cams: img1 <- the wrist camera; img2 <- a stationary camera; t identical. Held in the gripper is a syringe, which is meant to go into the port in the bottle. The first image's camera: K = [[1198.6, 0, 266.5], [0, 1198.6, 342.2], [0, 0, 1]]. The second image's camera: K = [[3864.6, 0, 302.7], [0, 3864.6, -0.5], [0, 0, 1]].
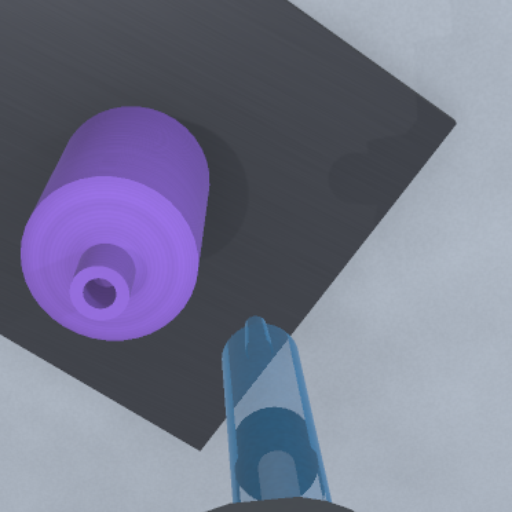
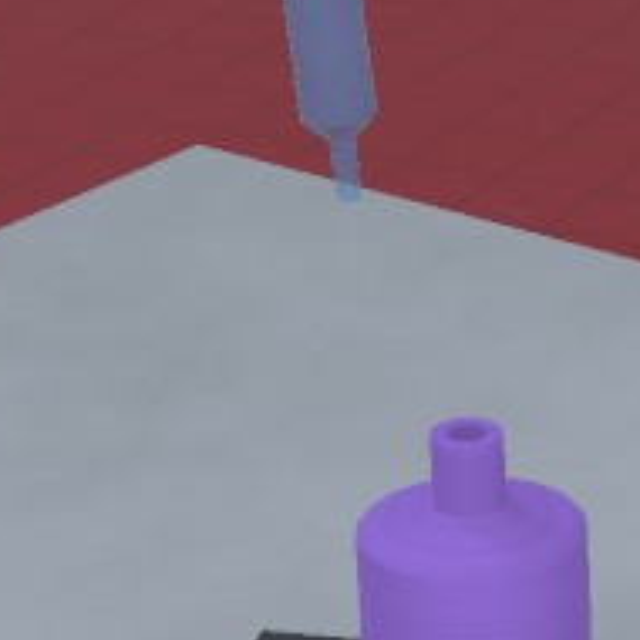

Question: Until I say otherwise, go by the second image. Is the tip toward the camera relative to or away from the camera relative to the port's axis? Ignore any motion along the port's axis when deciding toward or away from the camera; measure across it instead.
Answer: Away

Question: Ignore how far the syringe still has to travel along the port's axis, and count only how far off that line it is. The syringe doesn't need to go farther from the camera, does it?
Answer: No, it doesn't.

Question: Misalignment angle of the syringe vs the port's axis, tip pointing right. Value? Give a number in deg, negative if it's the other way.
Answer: 4

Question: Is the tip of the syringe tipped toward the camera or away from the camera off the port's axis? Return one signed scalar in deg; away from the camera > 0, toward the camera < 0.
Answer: -3

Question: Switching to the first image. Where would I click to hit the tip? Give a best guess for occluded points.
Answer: (255, 325)

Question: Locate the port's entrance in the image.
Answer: (99, 293)

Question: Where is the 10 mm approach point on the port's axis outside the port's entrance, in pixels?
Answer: (91, 318)

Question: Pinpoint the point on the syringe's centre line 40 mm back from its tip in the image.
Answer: (274, 451)

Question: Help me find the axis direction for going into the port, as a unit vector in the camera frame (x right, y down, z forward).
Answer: [0.00, -0.45, 0.90]

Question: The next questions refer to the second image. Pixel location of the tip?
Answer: (349, 198)

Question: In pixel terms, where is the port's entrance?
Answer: (466, 432)

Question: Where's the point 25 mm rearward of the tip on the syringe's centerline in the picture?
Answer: (327, 32)

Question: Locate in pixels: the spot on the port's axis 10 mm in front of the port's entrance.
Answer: (463, 367)

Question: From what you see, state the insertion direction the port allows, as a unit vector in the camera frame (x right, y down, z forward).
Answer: [0.06, 0.95, 0.31]

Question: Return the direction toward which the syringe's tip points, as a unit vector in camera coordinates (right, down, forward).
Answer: [0.13, 0.96, 0.26]

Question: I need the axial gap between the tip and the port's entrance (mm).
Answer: 26.8 mm

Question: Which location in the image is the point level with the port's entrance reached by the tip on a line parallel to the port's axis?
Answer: (359, 369)

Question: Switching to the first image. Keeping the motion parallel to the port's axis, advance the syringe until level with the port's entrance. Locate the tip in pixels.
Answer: (257, 258)

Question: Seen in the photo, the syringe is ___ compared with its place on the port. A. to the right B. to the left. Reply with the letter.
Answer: A
